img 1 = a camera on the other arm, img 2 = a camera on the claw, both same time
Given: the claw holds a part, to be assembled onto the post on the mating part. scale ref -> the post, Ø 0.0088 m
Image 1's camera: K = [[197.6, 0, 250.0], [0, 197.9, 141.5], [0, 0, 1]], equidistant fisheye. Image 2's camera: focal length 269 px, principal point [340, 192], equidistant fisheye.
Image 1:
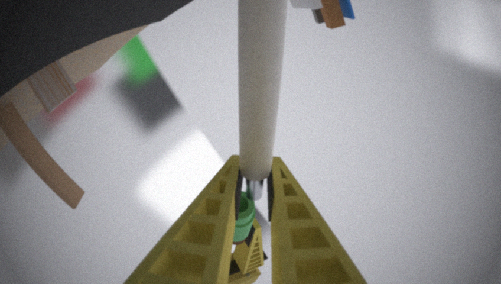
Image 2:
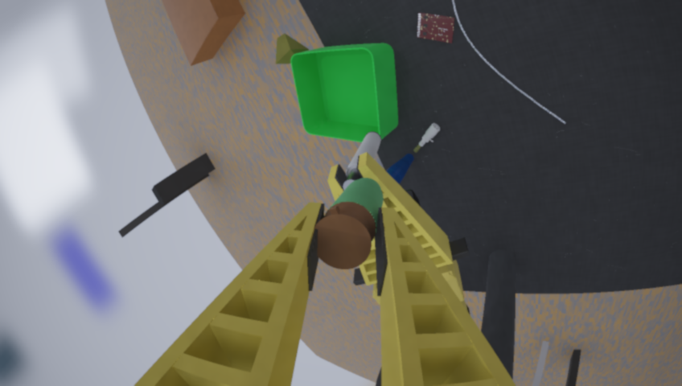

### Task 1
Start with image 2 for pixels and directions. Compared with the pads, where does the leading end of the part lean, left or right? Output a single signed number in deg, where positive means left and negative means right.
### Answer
-9

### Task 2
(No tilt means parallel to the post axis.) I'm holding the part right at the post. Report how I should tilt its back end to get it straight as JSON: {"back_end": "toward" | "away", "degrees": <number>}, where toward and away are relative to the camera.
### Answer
{"back_end": "away", "degrees": 10}

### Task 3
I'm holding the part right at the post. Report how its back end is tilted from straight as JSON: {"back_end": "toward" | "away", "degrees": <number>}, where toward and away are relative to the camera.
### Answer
{"back_end": "toward", "degrees": 10}

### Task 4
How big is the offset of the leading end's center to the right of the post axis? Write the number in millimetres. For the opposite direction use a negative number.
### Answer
8.5

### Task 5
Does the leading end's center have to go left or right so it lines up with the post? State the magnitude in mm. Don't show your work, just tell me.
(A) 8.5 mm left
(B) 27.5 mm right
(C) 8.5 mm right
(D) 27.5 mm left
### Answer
A
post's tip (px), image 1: [254, 193]
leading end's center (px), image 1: [239, 204]
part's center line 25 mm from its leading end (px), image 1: [237, 219]
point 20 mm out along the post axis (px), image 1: [252, 213]
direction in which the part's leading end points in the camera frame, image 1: [0.10, -0.66, -0.75]
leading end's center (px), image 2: [366, 192]
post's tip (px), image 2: [351, 187]
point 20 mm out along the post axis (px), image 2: [343, 205]
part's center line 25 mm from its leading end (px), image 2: [358, 207]
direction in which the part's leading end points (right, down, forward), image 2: [0.22, -0.26, 0.94]
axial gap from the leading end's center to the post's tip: 3.3 mm
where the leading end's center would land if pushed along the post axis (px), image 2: [367, 190]
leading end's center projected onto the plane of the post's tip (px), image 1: [239, 200]

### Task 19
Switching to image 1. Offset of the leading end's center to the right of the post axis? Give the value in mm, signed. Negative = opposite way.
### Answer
-7.5

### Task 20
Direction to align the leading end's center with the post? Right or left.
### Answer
right
